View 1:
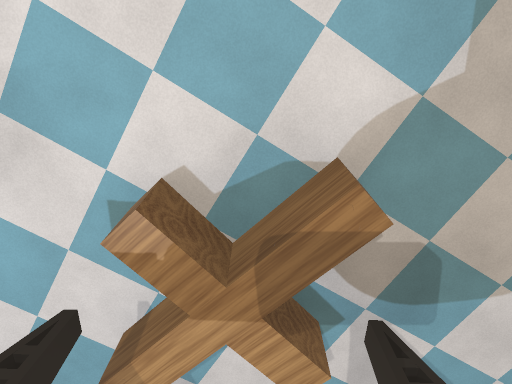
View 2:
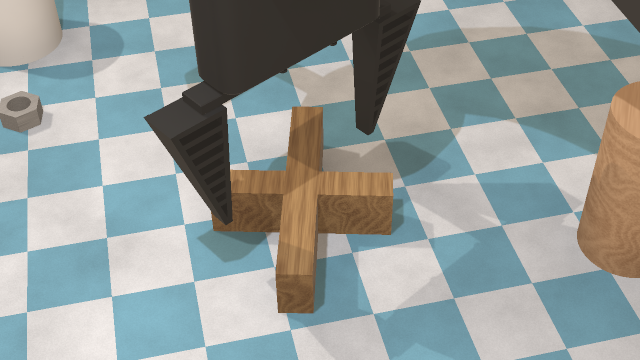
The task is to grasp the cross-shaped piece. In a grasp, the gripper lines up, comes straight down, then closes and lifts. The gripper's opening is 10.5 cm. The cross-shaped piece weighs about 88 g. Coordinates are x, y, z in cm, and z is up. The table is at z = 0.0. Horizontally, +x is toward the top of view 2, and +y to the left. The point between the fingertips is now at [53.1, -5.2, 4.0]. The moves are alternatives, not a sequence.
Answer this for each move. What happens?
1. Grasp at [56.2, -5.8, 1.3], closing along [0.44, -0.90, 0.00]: A finger hits the cross-shaped piece on the way in.
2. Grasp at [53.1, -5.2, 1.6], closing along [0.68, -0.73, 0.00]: It's held firmly, and lifts cleanly.
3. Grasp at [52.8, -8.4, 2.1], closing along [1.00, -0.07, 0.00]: It's held firmly, and lifts cleanly.
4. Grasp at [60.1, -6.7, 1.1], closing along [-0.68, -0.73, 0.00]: It slips out as the fingers close.
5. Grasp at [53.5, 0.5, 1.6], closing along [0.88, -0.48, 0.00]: It slips out as the fingers close.
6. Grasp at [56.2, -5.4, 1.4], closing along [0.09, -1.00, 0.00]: It's held firmly, and lifts cleanly.
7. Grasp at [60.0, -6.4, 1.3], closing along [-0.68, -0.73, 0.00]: It slips out as the fingers close.
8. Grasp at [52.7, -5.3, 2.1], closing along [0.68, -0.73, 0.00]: It's held firmly, and lifts cleanly.
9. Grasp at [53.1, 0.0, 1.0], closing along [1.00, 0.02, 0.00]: It's held firmly, and lifts cleanly.
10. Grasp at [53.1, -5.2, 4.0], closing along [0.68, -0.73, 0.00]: The fingers miss it, and close on air.
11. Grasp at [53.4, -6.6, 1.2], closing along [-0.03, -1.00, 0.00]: A finger hits the cross-shaped piece on the way in.
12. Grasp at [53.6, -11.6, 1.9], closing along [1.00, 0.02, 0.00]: The fingers miss it, and close on air.
